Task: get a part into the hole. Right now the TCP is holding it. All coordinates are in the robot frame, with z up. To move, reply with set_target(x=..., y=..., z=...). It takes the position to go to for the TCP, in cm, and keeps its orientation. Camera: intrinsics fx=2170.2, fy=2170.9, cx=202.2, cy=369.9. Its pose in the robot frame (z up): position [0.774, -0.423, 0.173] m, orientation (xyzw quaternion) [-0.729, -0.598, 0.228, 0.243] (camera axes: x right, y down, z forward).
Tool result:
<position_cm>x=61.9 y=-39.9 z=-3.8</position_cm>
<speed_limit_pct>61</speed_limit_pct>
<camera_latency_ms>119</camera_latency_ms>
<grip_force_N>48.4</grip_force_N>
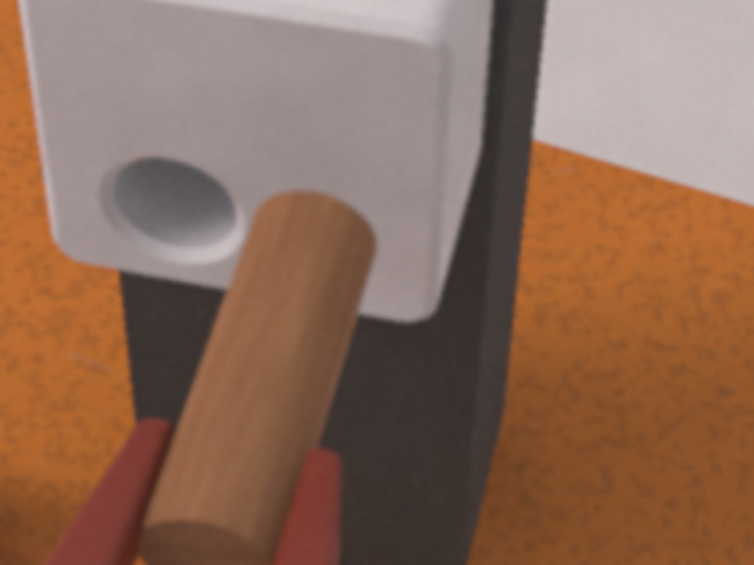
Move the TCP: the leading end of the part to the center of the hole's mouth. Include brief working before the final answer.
Now at x=61.9 y=-39.9 z=-3.8
Move by x=-2.4 y=-1.6 z=-1.6
x: 61.9 - 2.4 = 59.5
y: -39.9 - 1.6 = -41.5
z: -3.8 - 1.6 = -5.4
Answer: set_target(x=59.5, y=-41.5, z=-5.4)
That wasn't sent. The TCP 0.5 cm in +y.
set_target(x=61.9, y=-39.4, z=-3.8)
